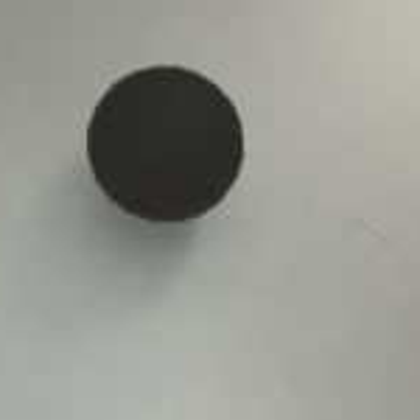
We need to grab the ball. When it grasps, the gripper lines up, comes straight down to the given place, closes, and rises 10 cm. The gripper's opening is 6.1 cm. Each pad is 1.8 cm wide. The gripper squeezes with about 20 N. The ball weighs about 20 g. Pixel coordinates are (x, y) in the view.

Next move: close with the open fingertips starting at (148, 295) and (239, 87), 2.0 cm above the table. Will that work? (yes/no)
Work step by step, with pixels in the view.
Way in: clear.
The fingers overlap it by 1.9 cm from their tips.
Width at the pads: 3.8 cm
Once gripped, the pads press on it about 10° from head-on.
Weight: about 20 g
Center of mass: (164, 143), 1.1 cm horizontally from the middle of where it's gripped
The pads can hold that.
Answer: yes
